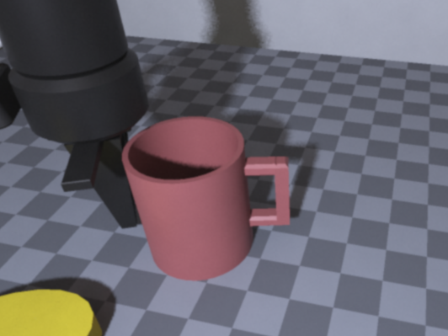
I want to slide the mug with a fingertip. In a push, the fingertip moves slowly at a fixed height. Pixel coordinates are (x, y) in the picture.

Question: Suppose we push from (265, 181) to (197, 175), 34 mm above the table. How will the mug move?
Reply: It slides, and turns counterclockwise by about 40° (seen from above).
